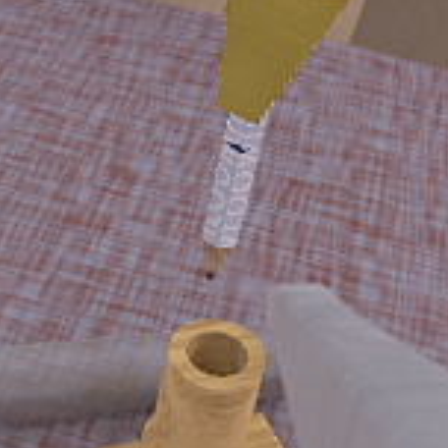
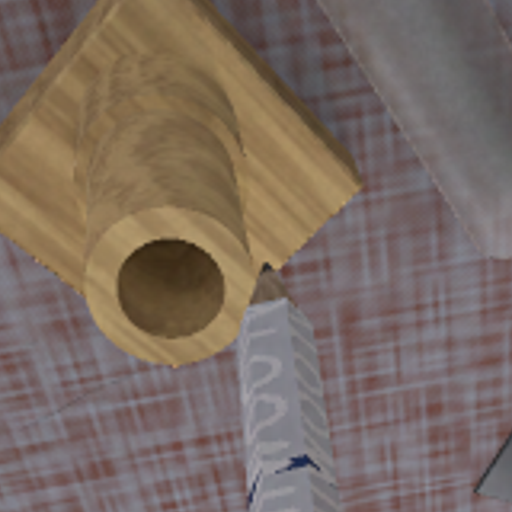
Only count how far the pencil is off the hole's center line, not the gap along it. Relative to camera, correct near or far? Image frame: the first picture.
Near

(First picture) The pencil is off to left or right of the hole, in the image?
Left

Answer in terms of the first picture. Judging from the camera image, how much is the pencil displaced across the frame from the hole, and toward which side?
5.8 mm toward the left

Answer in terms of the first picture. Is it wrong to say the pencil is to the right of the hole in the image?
Yes

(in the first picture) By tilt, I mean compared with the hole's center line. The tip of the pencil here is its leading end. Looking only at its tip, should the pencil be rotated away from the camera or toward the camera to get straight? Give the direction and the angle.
Toward the camera, 3°

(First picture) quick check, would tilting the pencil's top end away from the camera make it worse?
no
